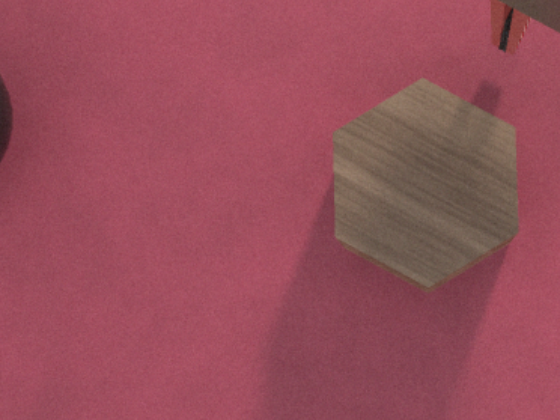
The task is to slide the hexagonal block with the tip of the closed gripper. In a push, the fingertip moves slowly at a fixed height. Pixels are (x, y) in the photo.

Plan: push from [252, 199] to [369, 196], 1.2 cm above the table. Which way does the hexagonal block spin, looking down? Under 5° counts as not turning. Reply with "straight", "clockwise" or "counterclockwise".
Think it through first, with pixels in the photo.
In the photo, it goes mostly right.
The center of mass is at [425, 190].
The push's line passes through the center of mass.
Pushing right, through the center of mass, slides it with almost no turn.
Answer: straight
